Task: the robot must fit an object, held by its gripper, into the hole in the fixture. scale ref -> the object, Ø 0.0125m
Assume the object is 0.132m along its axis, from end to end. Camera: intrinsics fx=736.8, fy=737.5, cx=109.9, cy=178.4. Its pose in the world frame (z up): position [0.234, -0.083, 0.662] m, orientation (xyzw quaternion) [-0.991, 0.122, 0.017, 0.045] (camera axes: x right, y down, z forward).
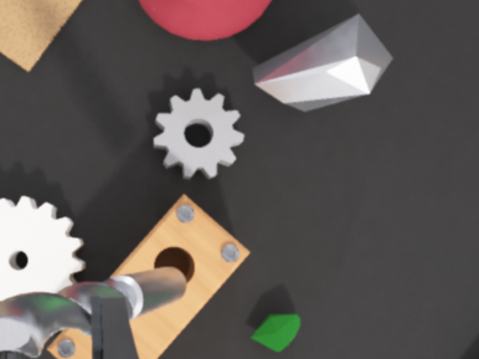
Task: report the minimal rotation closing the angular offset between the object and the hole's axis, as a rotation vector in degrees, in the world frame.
[3, 15, 0]

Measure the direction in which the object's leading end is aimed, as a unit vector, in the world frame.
[0.25, -0.05, -0.97]

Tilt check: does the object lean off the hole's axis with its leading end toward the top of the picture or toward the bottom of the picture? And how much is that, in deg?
Up, 1°

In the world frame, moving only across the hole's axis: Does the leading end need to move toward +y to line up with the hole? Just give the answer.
Yes

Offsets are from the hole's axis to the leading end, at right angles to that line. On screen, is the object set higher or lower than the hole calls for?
lower

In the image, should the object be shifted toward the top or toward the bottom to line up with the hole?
Toward the top

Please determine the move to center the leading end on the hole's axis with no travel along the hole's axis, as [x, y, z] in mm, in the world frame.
[3.9, 4.3, 0.0]

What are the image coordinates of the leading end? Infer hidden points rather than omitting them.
x=169, y=284

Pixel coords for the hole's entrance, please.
x=174, y=267

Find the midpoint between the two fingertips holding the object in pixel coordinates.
x=59, y=309

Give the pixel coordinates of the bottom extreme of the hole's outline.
x=174, y=288

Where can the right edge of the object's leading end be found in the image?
x=183, y=285

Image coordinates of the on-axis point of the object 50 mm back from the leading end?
x=129, y=296

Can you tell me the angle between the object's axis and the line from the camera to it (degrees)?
14°

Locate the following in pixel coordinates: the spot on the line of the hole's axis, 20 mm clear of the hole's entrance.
x=176, y=269

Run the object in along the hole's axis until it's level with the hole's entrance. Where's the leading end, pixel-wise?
x=167, y=280

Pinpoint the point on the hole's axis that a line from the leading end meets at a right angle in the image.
x=177, y=269
